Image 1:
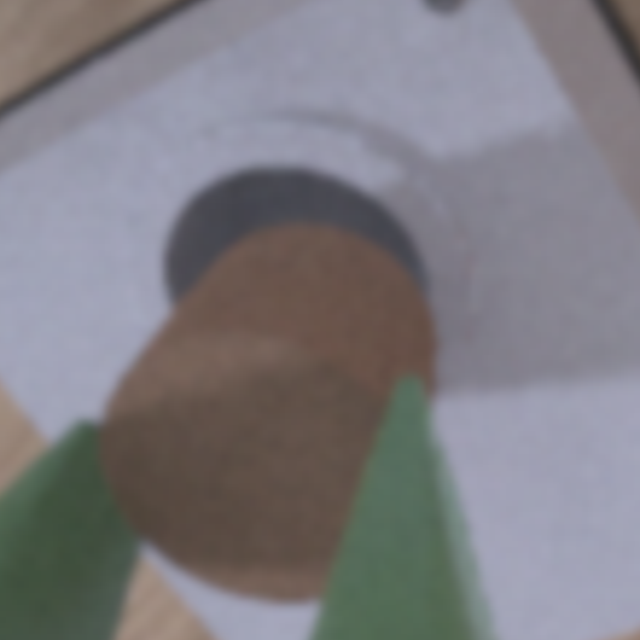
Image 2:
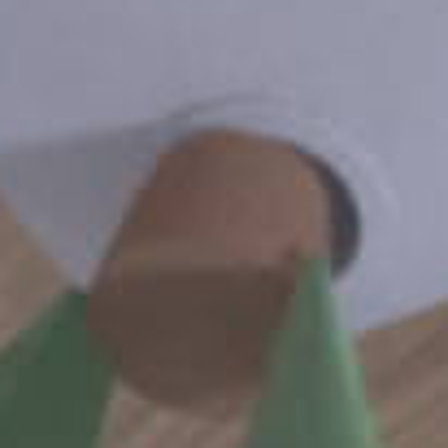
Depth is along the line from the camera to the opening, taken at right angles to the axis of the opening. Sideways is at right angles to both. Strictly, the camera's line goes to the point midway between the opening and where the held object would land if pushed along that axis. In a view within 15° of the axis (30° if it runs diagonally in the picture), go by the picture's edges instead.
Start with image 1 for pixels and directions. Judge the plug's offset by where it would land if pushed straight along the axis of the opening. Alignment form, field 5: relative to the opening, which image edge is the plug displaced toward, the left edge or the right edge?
Right edge

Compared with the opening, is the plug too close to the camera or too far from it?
Too far
